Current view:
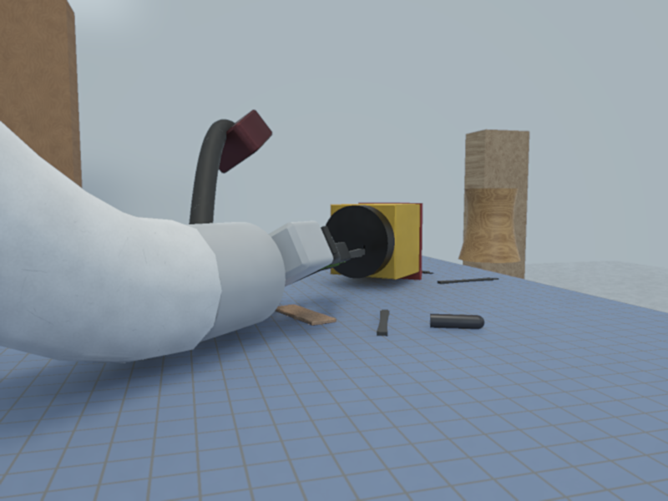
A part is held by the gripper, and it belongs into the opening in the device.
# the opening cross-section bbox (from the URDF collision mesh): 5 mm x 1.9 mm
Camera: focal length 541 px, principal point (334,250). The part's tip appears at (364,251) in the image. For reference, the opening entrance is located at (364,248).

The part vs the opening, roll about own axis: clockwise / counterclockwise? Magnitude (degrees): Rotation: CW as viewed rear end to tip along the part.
Can't tell exactly from this view: somewhere between 21° clockwise and 31° counterclockwise. A closer look or another angle would help.
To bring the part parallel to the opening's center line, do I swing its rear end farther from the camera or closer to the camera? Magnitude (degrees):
0°
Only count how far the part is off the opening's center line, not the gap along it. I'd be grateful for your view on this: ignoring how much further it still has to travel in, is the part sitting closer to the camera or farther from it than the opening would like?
closer
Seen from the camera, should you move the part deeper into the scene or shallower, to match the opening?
Deeper
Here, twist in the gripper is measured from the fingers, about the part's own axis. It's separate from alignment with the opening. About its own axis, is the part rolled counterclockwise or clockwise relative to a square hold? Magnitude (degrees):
Unclear from this view: somewhere between 41° clockwise and 10° counterclockwise. A closer look or another angle would help.
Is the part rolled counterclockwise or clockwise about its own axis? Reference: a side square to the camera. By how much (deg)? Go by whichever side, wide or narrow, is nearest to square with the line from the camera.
Unclear from this view: somewhere between 19° clockwise and 32° counterclockwise. I'd look again from closer, or from another side.
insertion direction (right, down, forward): [0.48, -0.08, 0.87]
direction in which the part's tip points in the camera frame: [0.48, -0.08, 0.87]
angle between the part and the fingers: 0°
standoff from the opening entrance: 6.1 mm
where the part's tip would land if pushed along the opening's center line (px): (367,251)
